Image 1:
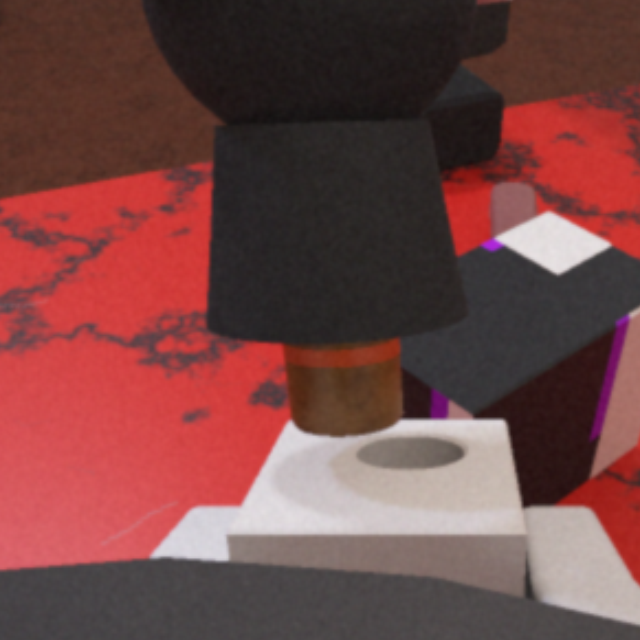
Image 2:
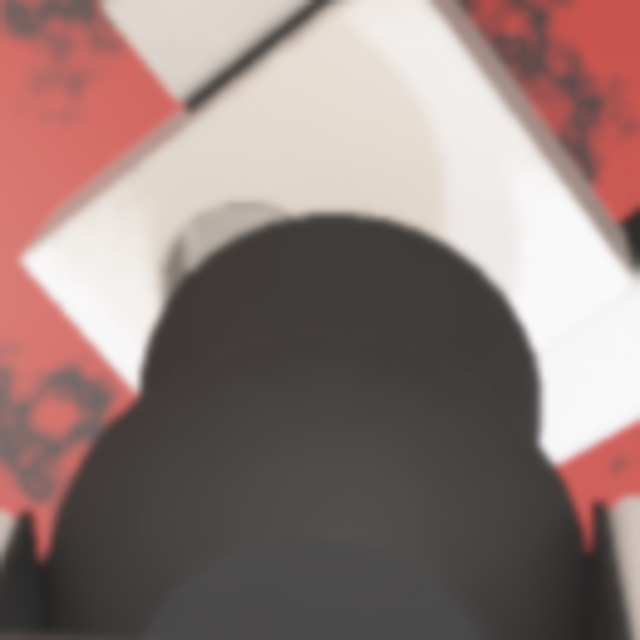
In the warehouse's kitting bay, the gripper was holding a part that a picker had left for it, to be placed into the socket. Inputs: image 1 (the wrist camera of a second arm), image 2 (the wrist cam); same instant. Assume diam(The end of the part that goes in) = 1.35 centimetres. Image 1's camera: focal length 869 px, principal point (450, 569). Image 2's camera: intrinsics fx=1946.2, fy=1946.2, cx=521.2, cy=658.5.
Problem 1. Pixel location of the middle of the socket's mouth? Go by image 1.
(410, 449)
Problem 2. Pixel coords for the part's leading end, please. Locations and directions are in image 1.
(347, 420)
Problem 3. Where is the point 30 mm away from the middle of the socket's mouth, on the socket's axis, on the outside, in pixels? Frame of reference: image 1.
(404, 195)
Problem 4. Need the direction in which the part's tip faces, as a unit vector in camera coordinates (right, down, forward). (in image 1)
[0.03, 0.89, 0.46]
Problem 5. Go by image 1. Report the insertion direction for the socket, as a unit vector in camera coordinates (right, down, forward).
[0.00, 0.89, 0.45]
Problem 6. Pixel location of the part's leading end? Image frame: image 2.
(348, 352)
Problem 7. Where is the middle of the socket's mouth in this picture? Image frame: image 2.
(250, 294)
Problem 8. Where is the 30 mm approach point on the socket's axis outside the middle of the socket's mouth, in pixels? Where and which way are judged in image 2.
(204, 430)
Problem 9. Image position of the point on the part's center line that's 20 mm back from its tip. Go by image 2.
(338, 452)
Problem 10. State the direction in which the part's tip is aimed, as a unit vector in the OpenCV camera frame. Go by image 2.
[-0.04, -0.48, 0.87]
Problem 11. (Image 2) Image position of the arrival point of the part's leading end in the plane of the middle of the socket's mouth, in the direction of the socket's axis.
(352, 331)
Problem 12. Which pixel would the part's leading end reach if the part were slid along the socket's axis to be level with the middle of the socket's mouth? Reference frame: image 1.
(350, 461)
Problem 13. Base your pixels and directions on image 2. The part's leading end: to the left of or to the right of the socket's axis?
Right
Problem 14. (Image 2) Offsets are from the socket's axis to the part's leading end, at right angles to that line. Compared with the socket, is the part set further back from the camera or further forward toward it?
Further back
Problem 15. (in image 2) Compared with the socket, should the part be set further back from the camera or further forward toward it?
Further forward
